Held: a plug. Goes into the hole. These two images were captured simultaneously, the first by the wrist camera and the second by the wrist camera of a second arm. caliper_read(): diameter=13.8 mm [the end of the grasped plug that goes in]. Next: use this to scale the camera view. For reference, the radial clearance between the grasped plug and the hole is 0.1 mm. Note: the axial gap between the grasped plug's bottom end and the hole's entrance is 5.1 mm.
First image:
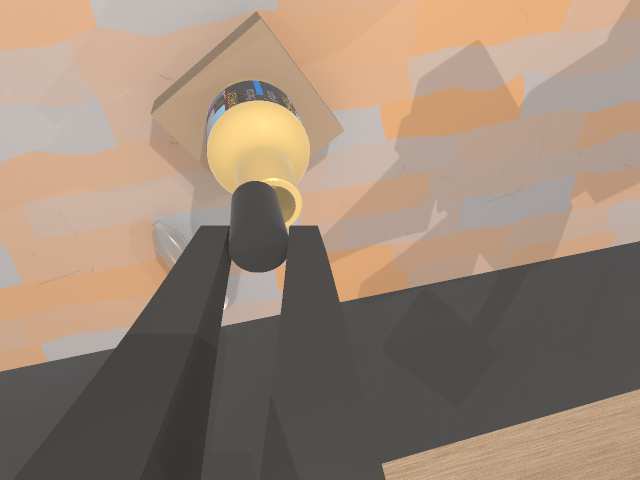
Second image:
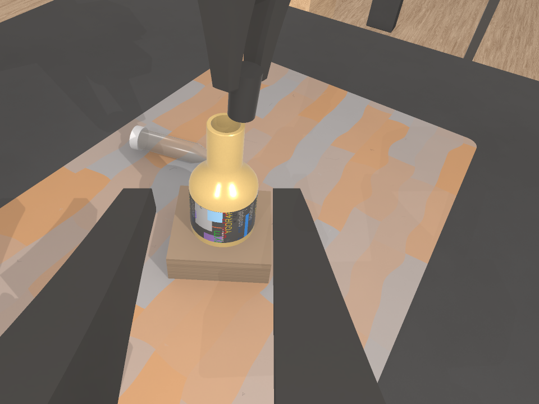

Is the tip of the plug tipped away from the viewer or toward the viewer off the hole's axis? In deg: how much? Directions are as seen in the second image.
toward, 1 degree
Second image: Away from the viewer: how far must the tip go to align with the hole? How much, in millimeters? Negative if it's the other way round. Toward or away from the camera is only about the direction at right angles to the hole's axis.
-1
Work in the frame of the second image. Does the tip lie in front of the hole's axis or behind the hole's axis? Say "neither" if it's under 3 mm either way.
neither
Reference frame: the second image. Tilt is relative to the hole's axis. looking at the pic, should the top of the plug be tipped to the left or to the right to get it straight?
left
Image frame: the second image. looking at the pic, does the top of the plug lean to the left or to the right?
right
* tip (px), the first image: (255, 202)
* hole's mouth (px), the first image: (272, 207)
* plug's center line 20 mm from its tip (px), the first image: (259, 240)
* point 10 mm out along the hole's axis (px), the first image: (276, 224)
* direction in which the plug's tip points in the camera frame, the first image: [-0.16, -0.53, 0.83]
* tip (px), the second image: (241, 114)
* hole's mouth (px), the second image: (225, 123)
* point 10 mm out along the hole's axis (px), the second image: (226, 105)
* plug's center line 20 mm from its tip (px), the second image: (245, 76)
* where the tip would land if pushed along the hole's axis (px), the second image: (240, 123)
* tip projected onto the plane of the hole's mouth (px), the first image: (253, 193)
